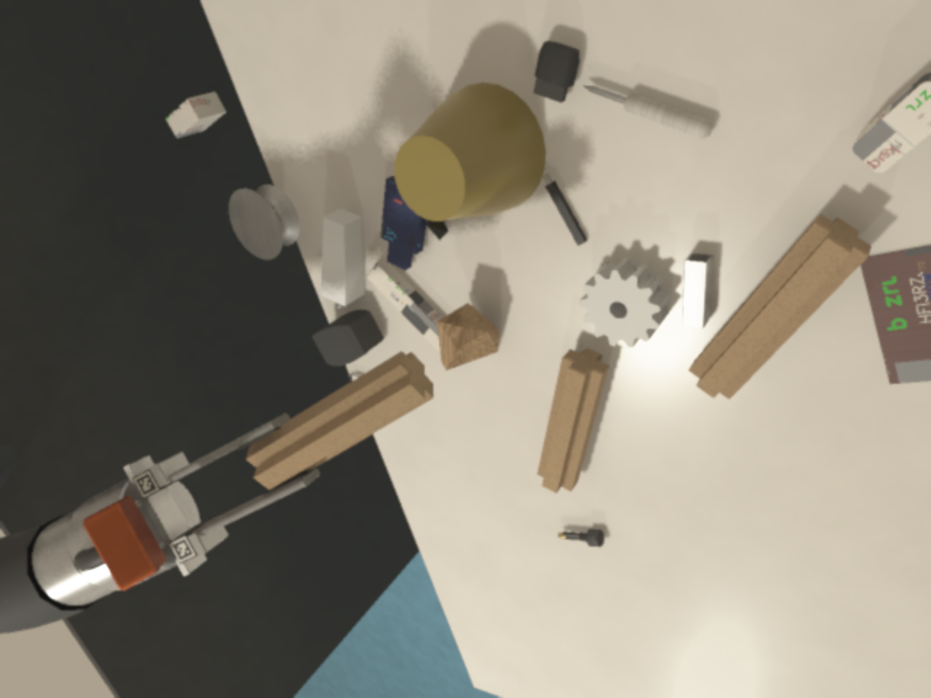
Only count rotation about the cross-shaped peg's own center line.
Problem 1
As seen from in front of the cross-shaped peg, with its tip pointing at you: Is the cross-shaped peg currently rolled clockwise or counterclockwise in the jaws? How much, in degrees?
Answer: 31° counterclockwise
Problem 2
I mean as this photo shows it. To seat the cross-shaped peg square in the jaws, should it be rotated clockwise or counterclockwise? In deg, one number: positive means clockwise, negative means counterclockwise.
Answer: 31
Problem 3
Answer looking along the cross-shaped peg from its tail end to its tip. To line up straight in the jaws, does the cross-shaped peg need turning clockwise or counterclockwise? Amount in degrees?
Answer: 31° counterclockwise
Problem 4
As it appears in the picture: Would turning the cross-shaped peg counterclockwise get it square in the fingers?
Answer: no
